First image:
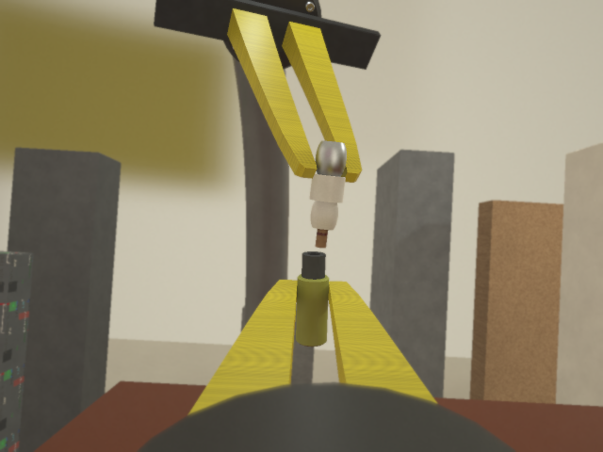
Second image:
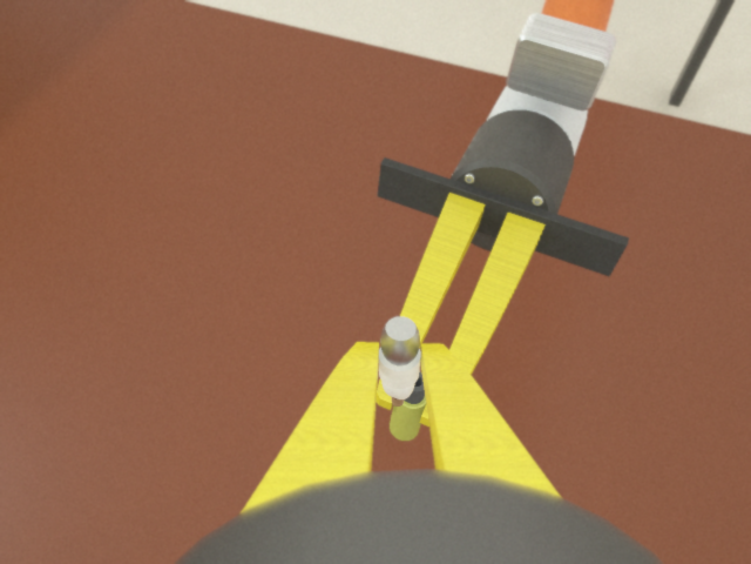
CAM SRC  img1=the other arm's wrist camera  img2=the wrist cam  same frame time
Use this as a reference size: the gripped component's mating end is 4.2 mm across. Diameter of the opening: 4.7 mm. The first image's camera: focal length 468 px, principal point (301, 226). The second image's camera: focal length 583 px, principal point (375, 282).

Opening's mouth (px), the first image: (313, 253)
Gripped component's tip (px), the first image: (320, 247)
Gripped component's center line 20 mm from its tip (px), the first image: (326, 195)
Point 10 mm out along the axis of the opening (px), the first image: (314, 226)
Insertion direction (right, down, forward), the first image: [-0.03, 0.99, 0.16]
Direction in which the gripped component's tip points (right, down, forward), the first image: [-0.11, 0.99, 0.12]
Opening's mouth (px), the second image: (415, 380)
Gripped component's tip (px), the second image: (397, 401)
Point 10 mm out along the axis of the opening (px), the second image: (420, 364)
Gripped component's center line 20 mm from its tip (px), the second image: (399, 368)
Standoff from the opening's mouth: 0.3 mm
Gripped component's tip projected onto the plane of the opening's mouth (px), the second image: (397, 402)
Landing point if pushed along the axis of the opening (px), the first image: (320, 248)
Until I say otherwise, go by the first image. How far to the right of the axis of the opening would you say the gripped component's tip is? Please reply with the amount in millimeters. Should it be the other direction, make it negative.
+2.4
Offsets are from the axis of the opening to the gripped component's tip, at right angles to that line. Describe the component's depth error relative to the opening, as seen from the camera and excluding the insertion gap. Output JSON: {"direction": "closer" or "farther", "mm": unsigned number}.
{"direction": "farther", "mm": 10.7}
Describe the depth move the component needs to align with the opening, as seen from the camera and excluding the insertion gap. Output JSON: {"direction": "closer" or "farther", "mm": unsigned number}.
{"direction": "closer", "mm": 10.7}
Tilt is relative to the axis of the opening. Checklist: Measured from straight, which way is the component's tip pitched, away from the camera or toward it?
The tip is pitched 2° toward the camera.
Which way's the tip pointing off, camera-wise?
Toward the camera.
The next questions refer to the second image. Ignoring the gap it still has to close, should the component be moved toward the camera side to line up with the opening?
No
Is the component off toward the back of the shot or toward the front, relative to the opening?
Toward the front
